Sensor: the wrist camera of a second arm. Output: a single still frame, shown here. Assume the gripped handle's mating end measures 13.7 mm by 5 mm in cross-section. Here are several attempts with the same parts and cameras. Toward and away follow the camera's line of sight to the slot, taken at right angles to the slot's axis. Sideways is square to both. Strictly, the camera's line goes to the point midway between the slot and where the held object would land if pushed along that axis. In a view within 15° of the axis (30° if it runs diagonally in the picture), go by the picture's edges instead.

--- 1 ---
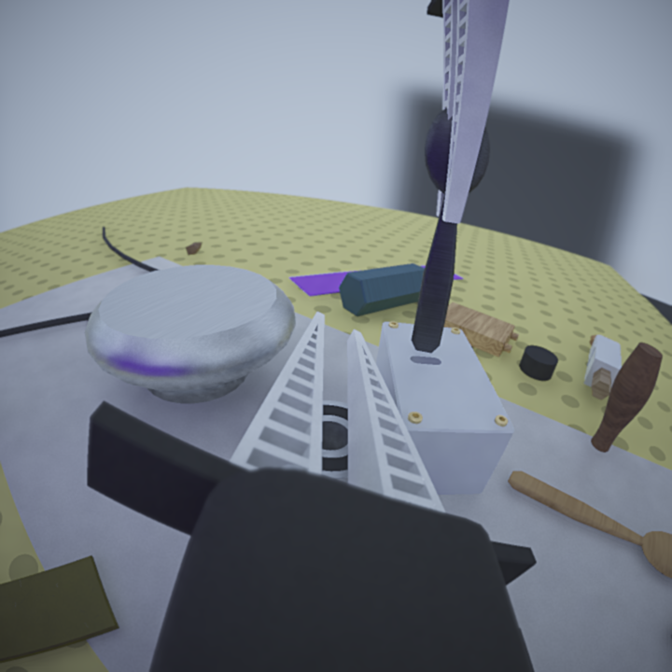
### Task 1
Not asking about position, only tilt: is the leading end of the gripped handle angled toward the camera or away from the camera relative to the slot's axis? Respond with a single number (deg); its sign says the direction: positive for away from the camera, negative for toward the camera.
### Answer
-9
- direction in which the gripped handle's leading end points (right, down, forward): [-0.12, 0.93, 0.34]

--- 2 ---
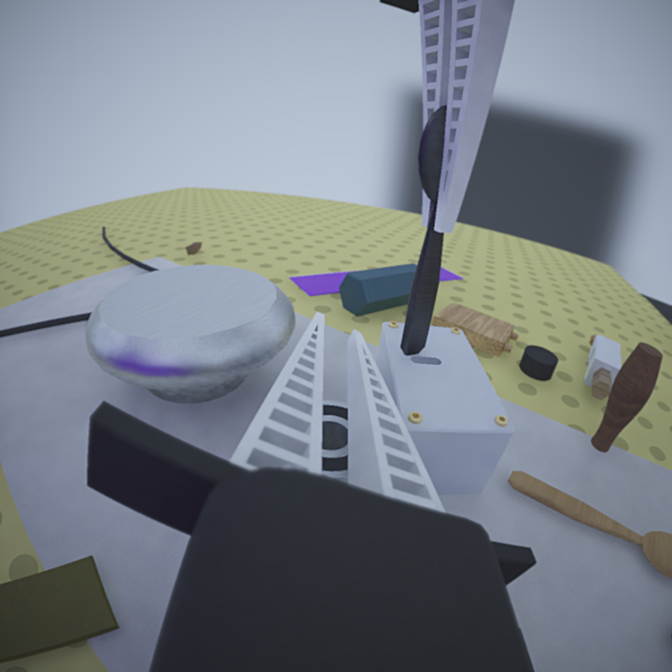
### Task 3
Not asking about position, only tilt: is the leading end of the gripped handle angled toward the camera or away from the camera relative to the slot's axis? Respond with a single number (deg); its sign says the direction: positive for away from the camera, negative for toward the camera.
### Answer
0
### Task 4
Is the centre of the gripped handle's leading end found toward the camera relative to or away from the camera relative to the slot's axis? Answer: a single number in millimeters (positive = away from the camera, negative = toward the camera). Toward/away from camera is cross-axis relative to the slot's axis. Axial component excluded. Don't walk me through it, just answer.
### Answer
3
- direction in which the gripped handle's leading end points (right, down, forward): [-0.09, 0.87, 0.48]

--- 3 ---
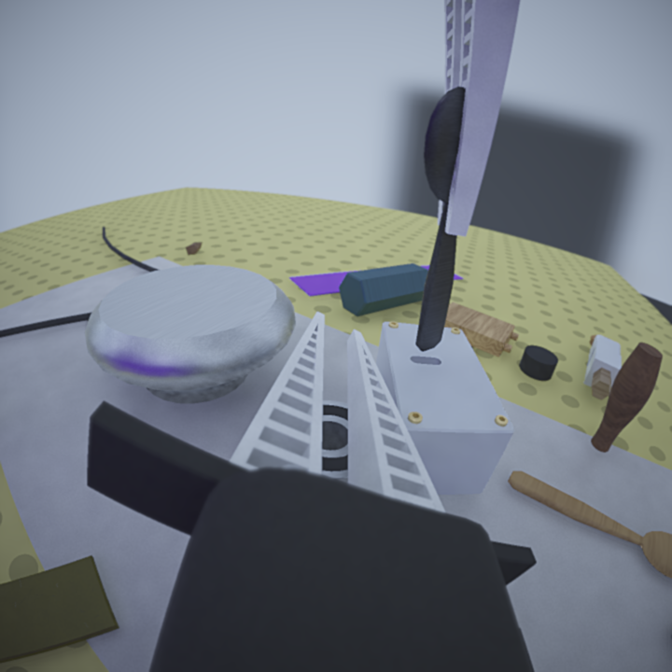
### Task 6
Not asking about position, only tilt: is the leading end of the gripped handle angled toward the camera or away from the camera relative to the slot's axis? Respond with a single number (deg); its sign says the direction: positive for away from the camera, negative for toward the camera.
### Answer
14
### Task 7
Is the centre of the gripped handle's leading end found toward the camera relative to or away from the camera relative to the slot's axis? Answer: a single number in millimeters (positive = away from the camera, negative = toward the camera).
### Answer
2
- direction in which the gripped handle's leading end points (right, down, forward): [0.02, 0.75, 0.66]

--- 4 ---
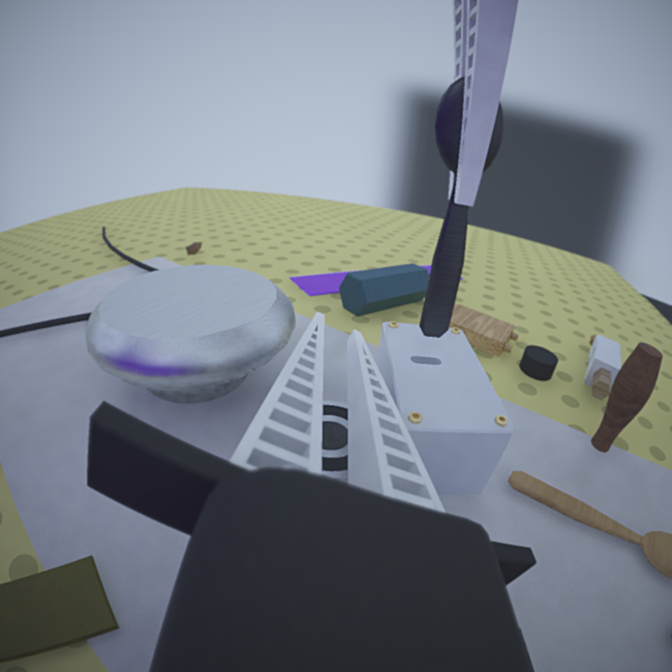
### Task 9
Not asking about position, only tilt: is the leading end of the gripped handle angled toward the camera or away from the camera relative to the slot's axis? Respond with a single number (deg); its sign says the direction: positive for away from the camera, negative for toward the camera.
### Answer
0
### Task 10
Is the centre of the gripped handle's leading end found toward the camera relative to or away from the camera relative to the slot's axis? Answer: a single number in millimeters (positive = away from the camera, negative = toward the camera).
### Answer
0
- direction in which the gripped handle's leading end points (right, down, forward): [-0.09, 0.87, 0.48]

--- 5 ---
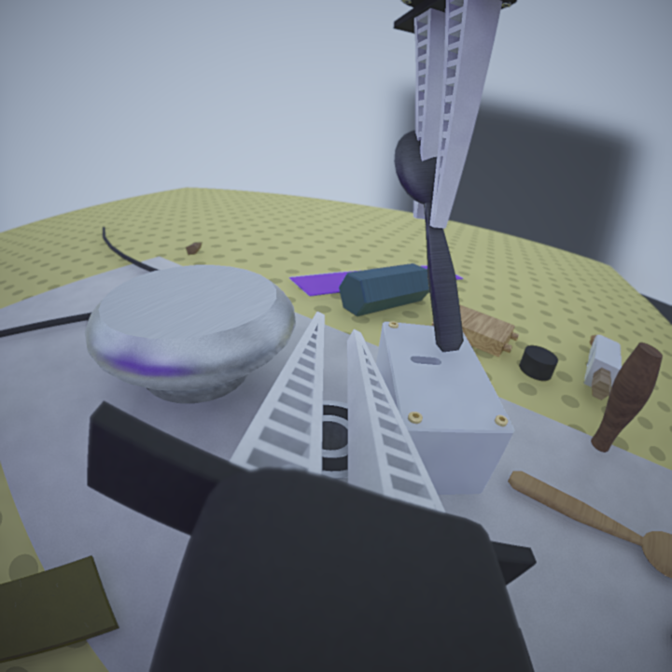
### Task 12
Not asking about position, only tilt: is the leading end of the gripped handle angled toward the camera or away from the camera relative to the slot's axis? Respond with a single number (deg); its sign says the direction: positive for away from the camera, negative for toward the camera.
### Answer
-23
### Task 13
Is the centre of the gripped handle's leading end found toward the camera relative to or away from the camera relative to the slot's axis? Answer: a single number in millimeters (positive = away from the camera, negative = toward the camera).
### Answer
4
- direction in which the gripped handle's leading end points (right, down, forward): [0.12, 0.99, 0.02]

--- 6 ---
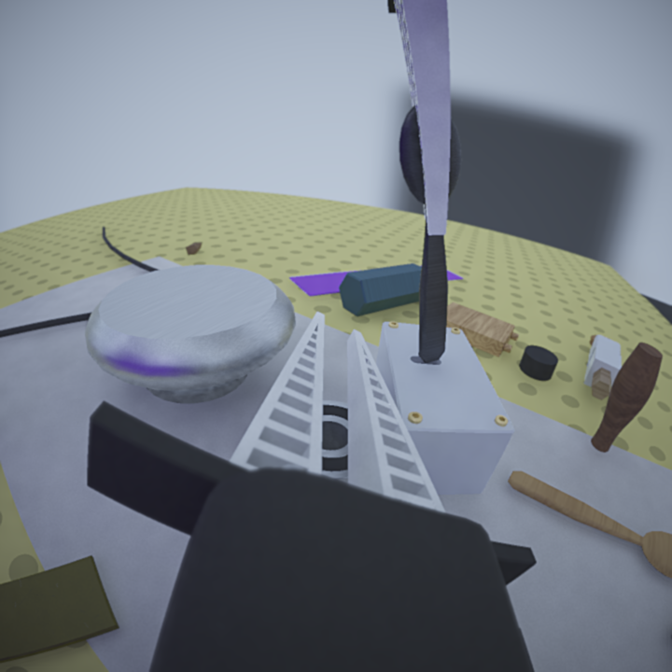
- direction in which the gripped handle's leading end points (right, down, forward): [0.09, 0.88, 0.46]

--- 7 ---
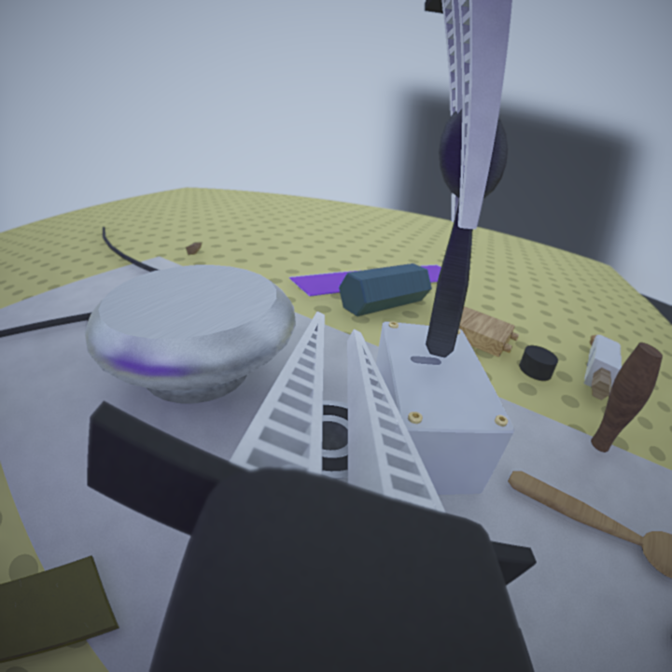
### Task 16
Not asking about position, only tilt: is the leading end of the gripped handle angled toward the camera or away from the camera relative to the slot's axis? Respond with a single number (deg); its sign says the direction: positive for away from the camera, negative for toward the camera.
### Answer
-3
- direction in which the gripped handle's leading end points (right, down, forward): [-0.08, 0.90, 0.42]

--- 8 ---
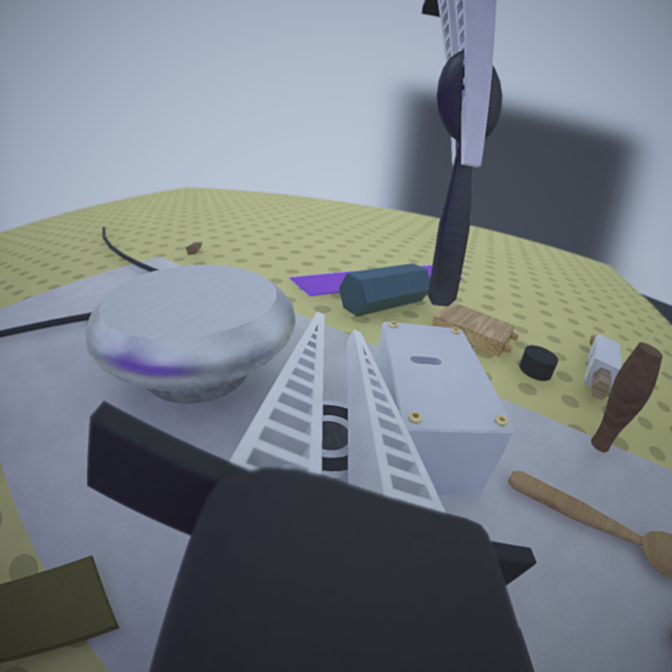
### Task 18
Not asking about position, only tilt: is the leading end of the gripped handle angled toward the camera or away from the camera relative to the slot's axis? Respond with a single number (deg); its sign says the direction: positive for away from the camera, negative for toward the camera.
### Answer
-2
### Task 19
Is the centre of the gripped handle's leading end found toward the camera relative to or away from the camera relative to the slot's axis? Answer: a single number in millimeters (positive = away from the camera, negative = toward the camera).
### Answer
4
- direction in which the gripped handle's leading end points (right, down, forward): [-0.08, 0.89, 0.45]
